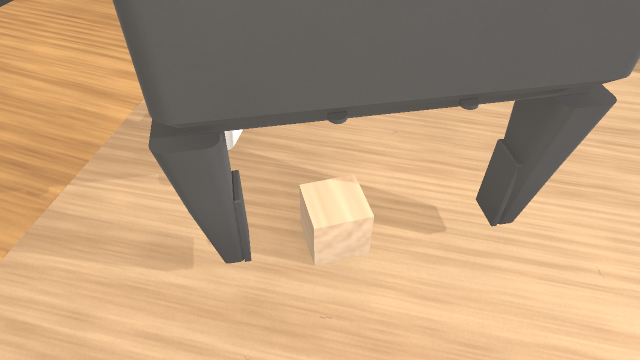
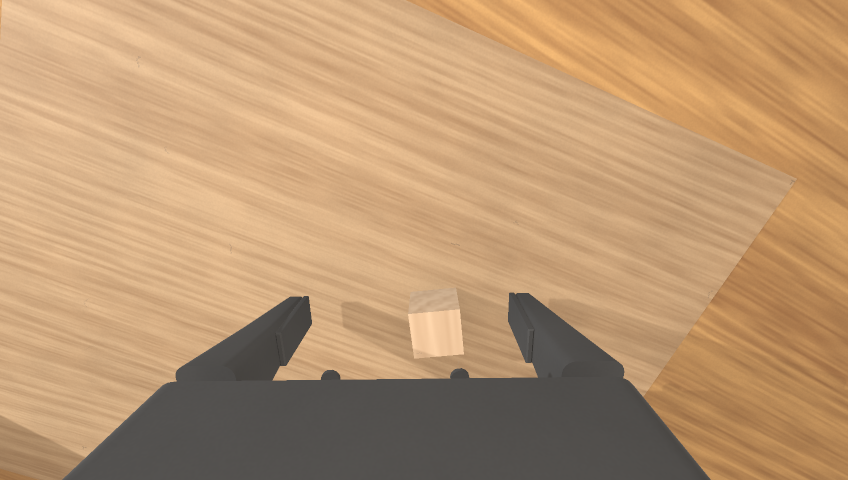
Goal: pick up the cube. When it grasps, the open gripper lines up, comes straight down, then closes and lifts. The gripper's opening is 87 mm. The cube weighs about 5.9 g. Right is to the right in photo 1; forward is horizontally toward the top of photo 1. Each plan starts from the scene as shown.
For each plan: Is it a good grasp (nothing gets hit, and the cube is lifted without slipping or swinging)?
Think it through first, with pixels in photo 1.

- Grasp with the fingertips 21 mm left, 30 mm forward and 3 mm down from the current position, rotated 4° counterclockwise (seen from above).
Open fingertips: (208, 196) and (412, 160)
Their height above the table: 9 mm
Way in: clear.
Between the pads: nothing. They close 8 mm to the side of it.
Answer: No

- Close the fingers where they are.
Open fingertips: (250, 245) and (482, 213)
Their height above the table: 12 mm
Way in: clear.
The fingers overlap it by 10 mm from their tips.
Width at the pads: 22 mm
Once gripped, the pads press on it head-on.
Weight: about 5.9 g
Center of mass: (334, 219), 7 mm horizontally from the middle of where it's gripped
The pads can hold that.
Answer: Yes

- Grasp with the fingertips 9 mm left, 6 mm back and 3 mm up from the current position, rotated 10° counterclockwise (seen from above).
Open fingertips: (222, 271) and (455, 204)
Their height above the table: 15 mm
Way in: clear.
The fingers overlap it by 6 mm from their tips.
Width at the pads: 21 mm
Once gripped, the pads press on it head-on.
Weight: about 5.9 g
Center of mass: (334, 219), 9 mm horizontally from the middle of where it's gripped
The pads can hold that.
Answer: Yes
